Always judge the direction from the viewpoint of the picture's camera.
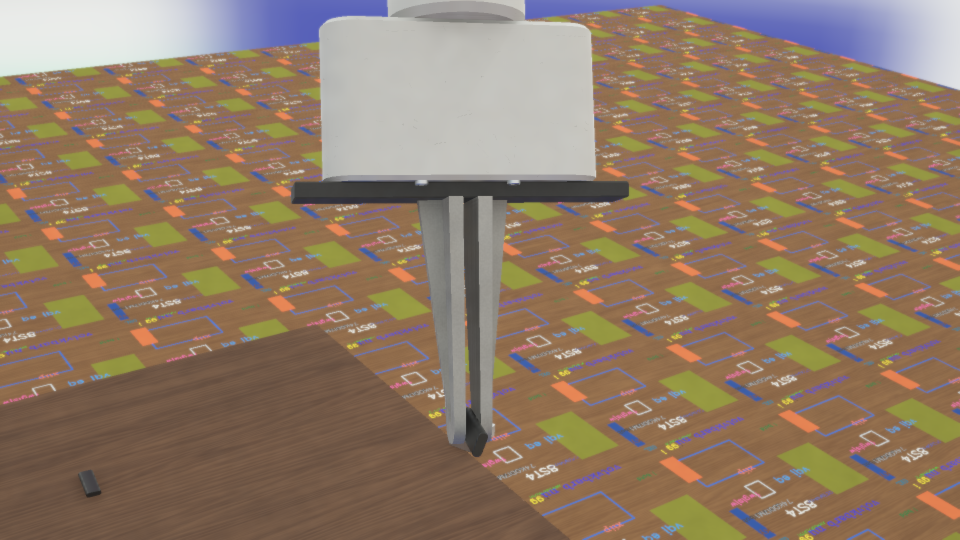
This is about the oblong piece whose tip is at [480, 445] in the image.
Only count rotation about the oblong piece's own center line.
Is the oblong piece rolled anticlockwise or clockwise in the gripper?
clockwise
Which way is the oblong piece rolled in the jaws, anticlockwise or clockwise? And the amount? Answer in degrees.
clockwise, 18.4 degrees
